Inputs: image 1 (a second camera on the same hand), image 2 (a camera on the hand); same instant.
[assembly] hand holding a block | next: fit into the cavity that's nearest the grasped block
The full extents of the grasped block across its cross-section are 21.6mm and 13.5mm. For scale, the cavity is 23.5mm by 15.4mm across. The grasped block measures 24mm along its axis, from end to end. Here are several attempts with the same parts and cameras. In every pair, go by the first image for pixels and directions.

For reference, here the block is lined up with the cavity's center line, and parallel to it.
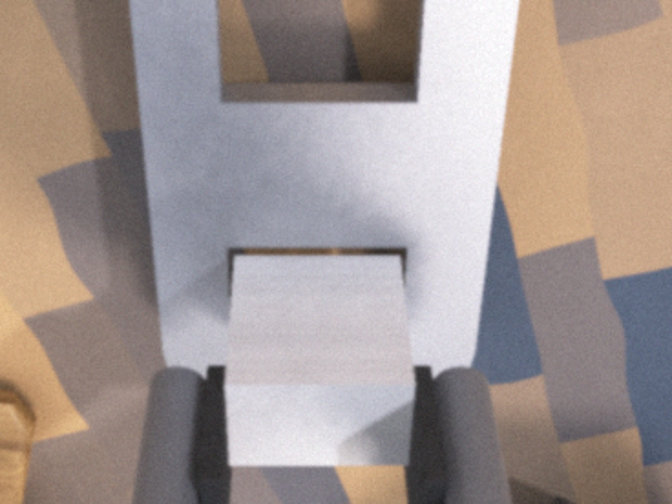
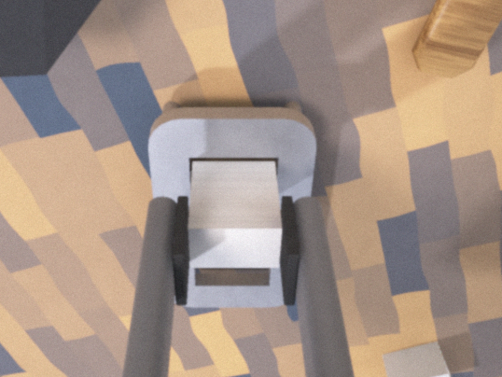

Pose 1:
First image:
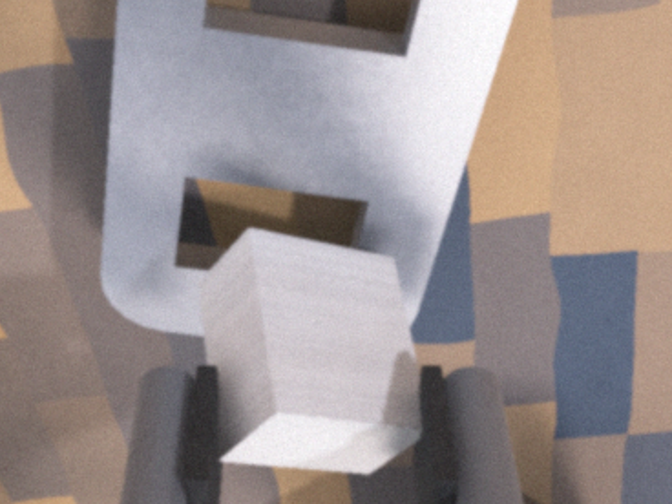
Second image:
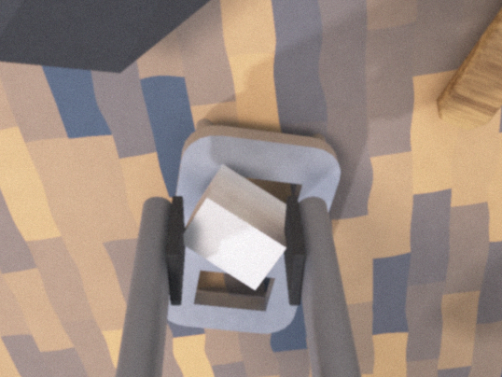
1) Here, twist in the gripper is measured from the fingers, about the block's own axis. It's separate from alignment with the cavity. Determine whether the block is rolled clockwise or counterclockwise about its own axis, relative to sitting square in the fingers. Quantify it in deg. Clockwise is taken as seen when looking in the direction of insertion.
31.5° clockwise

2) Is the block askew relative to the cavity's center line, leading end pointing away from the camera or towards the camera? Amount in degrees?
16.6° towards

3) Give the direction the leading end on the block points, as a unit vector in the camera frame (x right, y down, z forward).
[-0.15, -0.84, 0.53]
